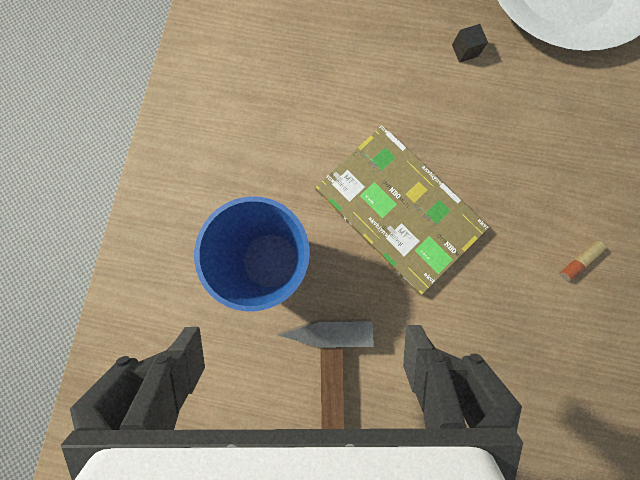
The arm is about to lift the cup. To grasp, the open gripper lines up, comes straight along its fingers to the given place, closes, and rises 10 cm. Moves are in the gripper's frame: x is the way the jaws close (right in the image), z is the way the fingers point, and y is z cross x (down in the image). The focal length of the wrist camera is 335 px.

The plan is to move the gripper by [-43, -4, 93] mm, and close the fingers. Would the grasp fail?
No.
